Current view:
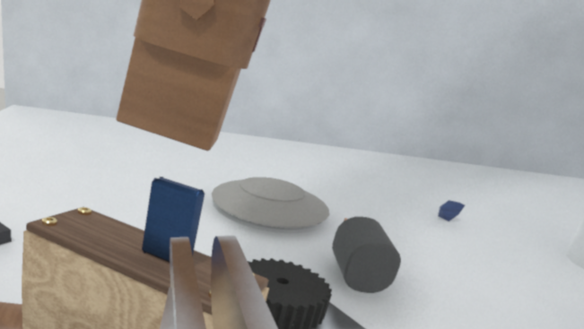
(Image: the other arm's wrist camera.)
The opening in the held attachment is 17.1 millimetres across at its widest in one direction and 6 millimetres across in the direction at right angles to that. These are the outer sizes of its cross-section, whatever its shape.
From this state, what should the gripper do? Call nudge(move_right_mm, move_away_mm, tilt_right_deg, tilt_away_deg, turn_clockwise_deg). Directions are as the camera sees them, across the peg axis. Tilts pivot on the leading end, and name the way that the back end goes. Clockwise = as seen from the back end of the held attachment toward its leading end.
nudge(5.6, -2.0, -7, 3, 21)
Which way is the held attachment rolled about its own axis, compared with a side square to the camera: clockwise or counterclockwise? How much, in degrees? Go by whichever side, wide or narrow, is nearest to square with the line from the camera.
Clockwise, 9°
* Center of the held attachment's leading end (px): (167, 130)
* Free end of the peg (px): (178, 183)
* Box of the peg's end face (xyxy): [152, 175, 205, 192]
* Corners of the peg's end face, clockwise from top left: (152, 177), (161, 175), (205, 189), (197, 192)
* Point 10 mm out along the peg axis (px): (184, 150)
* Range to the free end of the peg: 15.3 cm
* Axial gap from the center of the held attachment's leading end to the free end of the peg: 14.3 mm
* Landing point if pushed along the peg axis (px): (160, 179)
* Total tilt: 8°
